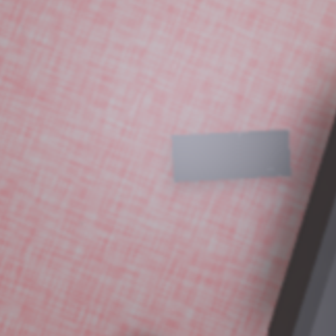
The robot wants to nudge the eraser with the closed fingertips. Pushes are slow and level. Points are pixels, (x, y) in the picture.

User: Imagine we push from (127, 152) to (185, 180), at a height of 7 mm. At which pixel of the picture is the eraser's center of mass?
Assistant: (230, 155)

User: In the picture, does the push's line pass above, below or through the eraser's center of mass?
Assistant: Below it

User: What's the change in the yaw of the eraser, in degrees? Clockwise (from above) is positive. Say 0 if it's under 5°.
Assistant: -11
